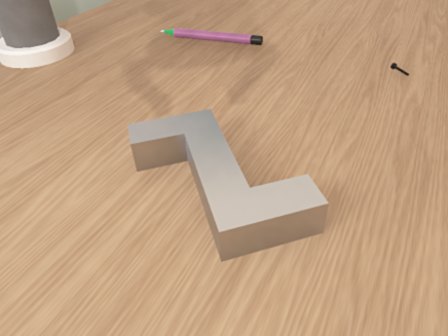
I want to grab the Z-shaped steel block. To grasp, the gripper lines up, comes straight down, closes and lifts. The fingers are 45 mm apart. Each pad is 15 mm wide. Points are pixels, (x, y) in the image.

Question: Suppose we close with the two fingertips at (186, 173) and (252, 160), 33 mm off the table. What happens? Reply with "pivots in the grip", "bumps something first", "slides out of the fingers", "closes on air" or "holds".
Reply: closes on air
